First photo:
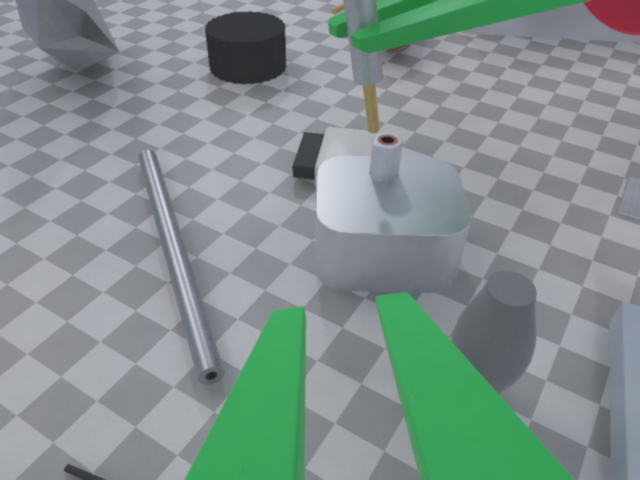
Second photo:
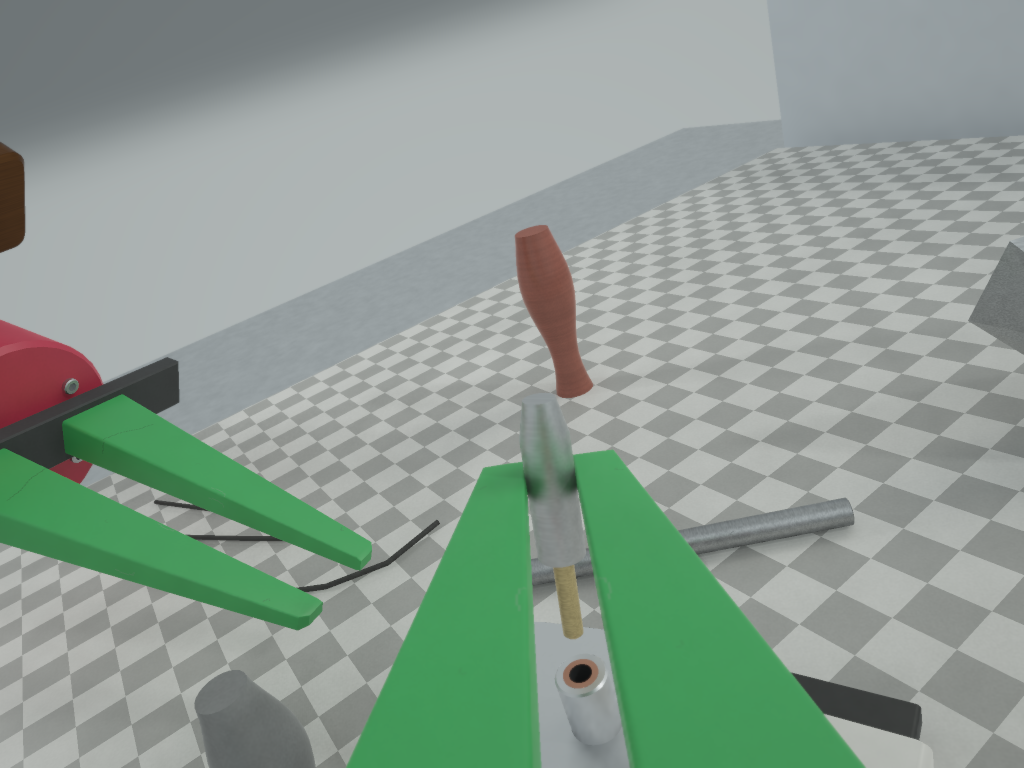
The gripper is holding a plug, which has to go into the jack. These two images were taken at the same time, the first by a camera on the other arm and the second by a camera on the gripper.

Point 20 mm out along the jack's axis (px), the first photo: (394, 84)
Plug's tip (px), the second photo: (573, 634)
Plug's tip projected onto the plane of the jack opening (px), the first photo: (372, 143)
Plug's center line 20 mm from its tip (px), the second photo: (560, 544)
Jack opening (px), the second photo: (580, 673)
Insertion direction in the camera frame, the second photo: [0.27, 0.87, 0.42]
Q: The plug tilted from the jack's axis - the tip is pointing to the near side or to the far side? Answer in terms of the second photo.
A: Near side
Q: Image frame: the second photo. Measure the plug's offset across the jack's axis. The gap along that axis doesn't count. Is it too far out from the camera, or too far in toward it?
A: Too far out from the camera, 5 mm.
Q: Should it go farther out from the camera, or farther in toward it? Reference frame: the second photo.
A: Farther in toward the camera, 5 mm.
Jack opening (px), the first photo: (387, 140)
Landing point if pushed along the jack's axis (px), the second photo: (579, 651)
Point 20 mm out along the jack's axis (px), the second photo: (554, 594)
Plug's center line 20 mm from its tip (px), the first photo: (367, 73)
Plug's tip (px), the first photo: (374, 131)
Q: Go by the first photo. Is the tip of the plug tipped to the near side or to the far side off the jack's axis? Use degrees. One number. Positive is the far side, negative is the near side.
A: -2
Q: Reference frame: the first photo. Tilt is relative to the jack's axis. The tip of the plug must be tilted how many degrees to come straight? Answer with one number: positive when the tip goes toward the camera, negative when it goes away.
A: -2°
